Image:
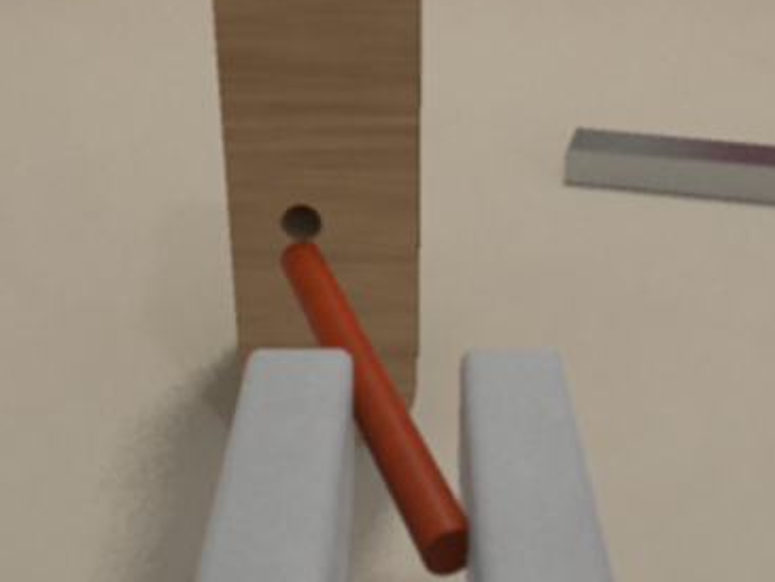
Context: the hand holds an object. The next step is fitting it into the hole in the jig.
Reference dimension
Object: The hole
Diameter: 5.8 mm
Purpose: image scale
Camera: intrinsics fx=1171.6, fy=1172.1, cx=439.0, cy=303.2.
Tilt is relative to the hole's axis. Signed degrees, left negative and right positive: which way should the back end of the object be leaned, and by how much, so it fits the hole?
-18°

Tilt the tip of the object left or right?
Right

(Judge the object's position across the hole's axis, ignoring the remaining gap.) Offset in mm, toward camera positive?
4.0 mm

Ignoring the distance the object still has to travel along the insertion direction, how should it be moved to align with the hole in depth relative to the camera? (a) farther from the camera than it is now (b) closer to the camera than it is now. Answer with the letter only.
a

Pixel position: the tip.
(300, 259)

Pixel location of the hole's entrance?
(301, 224)

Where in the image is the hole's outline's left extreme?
(281, 220)

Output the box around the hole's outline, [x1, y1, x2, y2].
[281, 205, 321, 242]

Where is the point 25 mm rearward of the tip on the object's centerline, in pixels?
(354, 363)

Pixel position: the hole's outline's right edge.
(320, 228)

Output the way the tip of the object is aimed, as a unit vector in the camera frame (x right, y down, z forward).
[-0.33, -0.49, 0.81]

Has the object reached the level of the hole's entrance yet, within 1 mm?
No

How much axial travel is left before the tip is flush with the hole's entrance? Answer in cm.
1.98 cm

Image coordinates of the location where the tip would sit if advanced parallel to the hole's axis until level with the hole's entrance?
(312, 200)
